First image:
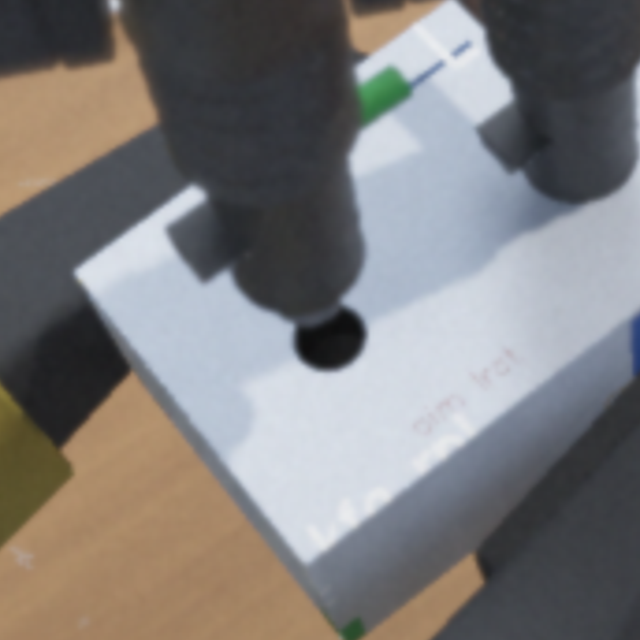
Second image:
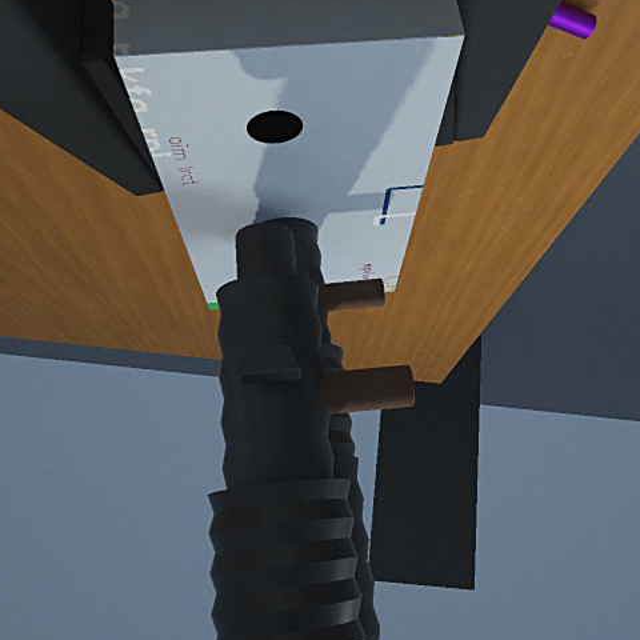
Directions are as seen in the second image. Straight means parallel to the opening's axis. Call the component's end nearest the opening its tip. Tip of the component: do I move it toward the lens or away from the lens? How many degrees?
Away from the lens, 3°

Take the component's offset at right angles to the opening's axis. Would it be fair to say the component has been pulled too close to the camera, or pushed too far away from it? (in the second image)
pulled

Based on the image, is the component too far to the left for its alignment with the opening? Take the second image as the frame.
Yes
